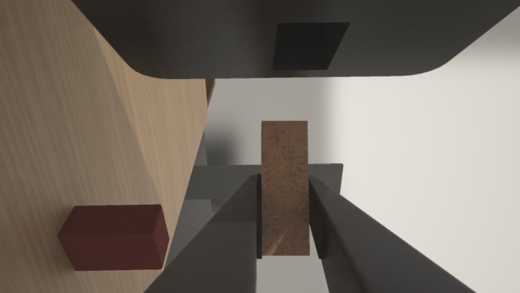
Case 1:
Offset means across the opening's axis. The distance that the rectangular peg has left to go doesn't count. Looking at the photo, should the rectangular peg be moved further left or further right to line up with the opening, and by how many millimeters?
Further right, 8.0 mm
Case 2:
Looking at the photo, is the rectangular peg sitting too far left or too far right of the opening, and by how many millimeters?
Too far left, 8.0 mm
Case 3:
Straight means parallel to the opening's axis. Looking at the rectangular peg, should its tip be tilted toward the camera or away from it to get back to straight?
away
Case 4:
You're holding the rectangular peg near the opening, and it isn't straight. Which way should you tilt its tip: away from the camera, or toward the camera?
away
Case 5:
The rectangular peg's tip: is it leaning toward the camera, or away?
toward
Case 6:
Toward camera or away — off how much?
43.1 mm away from the camera.
